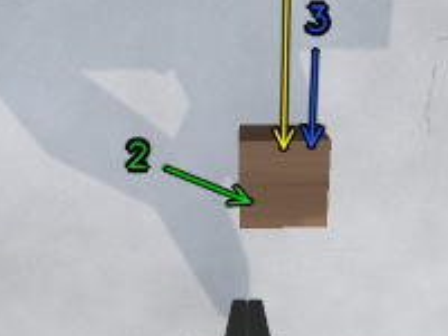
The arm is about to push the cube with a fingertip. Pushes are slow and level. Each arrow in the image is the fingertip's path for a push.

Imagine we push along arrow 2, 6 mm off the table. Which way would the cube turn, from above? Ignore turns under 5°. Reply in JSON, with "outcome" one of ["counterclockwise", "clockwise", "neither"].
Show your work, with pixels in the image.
The push goes from (166, 168) to (248, 201).
In the image, it goes mostly right.
The center of mass is at (281, 173). Projected to the push's height, it's at (280, 169).
The push's line passes below the center of mass.
Pushing right, below the center of mass, turns it counterclockwise.
Answer: {"outcome": "counterclockwise"}
